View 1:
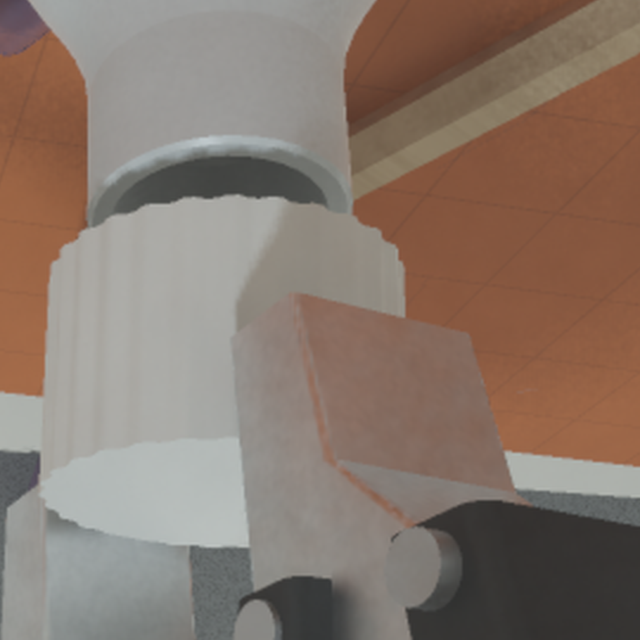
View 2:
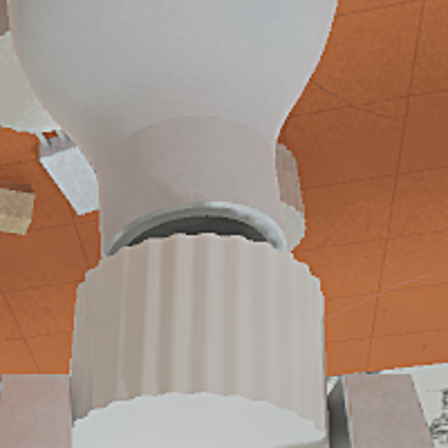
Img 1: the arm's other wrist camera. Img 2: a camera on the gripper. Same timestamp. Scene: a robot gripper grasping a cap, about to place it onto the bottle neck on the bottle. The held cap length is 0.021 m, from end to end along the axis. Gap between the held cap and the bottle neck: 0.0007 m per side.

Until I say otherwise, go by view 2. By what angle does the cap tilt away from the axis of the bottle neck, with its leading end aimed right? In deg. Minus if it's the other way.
6

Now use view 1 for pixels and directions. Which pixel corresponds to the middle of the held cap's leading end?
(222, 282)

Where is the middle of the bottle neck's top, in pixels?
(217, 221)

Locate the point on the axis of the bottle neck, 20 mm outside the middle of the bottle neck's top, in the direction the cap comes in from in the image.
(224, 415)

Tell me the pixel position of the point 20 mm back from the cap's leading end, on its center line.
(220, 491)

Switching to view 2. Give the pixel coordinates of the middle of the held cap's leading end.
(196, 304)

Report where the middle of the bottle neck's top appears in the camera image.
(193, 262)

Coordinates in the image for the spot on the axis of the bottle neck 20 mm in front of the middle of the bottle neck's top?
(205, 396)

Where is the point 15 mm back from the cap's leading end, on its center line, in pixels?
(194, 408)

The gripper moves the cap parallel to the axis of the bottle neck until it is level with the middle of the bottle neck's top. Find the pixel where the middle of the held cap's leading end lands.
(192, 263)

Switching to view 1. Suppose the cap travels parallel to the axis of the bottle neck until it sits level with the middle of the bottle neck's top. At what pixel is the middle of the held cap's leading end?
(219, 222)
